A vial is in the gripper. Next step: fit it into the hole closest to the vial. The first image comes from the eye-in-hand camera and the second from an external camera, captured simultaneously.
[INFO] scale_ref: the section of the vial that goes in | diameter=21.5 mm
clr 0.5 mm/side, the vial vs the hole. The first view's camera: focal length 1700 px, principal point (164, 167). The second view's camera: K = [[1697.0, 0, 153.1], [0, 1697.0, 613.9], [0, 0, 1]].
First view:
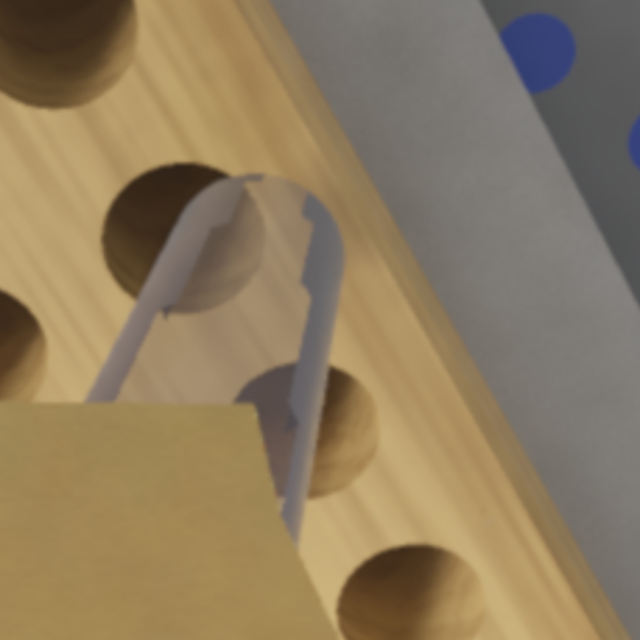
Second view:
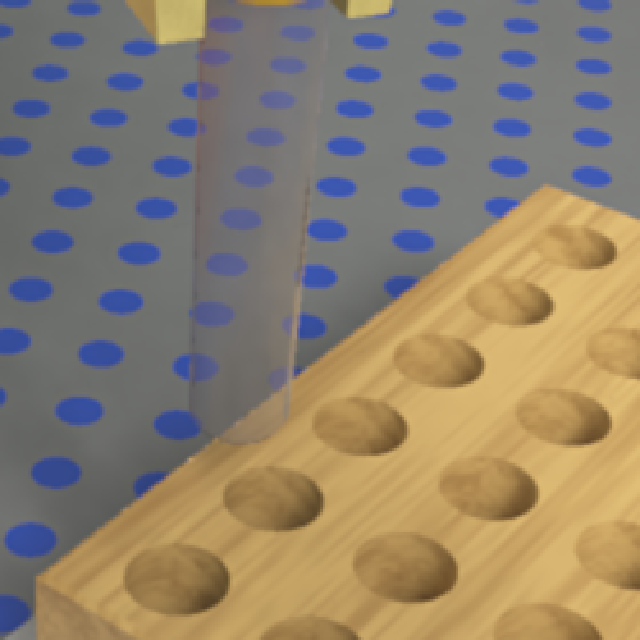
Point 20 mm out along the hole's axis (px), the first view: (190, 300)
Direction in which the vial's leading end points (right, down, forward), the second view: [0.00, 0.56, 0.83]
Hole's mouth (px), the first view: (183, 239)
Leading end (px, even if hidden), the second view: (238, 408)
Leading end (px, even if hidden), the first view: (258, 255)
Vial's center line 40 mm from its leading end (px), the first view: (219, 370)
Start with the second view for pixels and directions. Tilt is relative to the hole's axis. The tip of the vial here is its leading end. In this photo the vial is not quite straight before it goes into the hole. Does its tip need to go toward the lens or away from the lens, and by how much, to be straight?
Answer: Toward the lens, 12°
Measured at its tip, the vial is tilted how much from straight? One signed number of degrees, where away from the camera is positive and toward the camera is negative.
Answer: +12°
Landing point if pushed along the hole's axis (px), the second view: (233, 481)
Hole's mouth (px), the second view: (273, 498)
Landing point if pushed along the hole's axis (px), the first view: (245, 197)
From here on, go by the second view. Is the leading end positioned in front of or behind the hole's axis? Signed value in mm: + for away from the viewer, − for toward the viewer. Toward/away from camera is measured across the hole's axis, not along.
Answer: 5
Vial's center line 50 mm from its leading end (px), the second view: (250, 234)
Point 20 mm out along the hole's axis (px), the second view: (280, 426)
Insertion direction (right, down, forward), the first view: [-0.03, -0.34, 0.94]
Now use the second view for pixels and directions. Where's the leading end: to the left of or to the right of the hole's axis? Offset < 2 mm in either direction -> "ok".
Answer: Left
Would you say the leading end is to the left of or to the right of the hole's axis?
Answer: Left
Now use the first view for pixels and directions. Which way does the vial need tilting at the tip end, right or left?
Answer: Left
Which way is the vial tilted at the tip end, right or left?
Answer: Right
